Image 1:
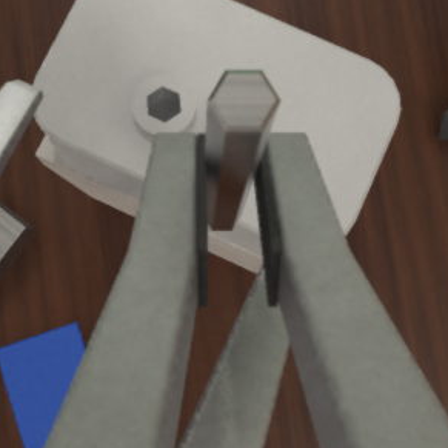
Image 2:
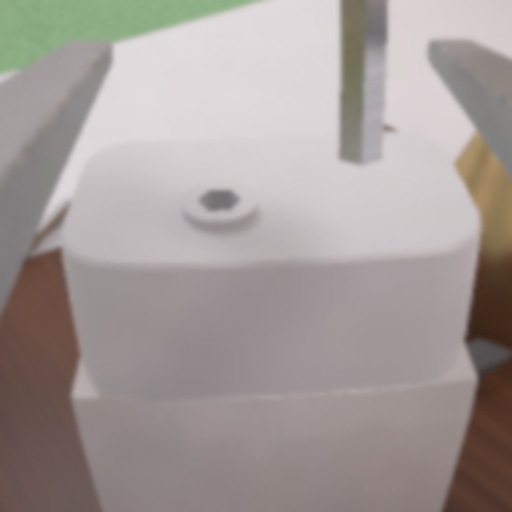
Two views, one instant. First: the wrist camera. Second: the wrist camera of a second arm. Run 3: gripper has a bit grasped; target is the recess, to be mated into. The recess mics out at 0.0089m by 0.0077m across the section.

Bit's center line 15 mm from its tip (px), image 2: (362,71)
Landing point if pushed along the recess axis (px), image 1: (219,228)
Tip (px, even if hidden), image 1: (221,214)
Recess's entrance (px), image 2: (219,200)
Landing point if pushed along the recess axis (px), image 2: (354,256)
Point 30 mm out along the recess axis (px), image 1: (158,62)
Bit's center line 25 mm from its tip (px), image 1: (226,191)
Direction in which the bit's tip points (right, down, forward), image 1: [0.00, 0.20, 0.98]
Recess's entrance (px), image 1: (163,104)
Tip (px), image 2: (359,155)
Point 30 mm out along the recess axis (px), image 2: (212,60)

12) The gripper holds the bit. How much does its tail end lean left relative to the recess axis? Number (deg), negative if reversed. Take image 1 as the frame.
0.0

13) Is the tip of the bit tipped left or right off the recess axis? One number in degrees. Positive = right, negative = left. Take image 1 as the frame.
0.0

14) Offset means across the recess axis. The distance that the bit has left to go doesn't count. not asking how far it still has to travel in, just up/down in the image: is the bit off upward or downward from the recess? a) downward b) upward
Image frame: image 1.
a

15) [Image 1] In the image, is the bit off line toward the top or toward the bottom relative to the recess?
Toward the bottom

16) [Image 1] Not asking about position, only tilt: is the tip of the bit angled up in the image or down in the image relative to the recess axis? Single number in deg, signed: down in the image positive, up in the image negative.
0.0
